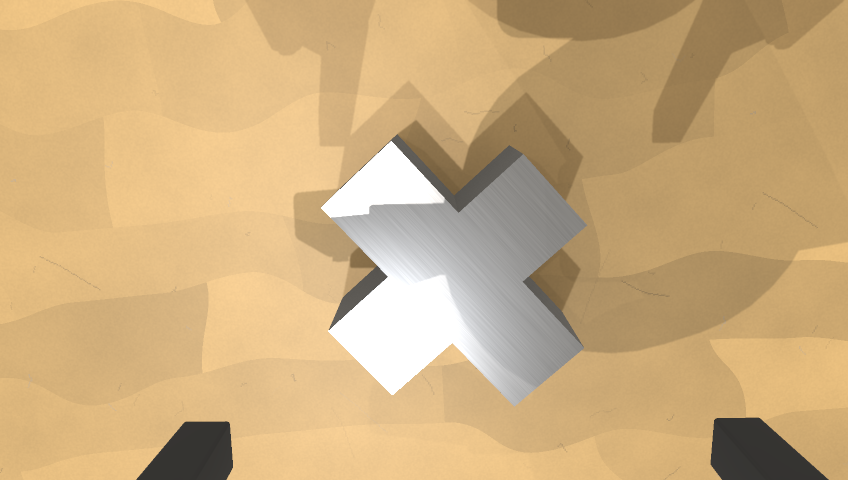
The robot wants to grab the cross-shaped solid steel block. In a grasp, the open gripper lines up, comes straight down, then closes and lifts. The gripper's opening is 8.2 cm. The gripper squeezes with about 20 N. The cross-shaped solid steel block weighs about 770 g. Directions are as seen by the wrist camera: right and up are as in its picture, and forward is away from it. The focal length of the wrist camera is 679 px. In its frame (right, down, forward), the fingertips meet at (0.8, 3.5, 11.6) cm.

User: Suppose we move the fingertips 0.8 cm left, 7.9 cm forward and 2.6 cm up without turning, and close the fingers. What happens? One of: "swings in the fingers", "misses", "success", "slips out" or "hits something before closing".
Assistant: success

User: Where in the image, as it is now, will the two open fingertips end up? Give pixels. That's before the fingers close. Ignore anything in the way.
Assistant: (280, 272) and (565, 270)
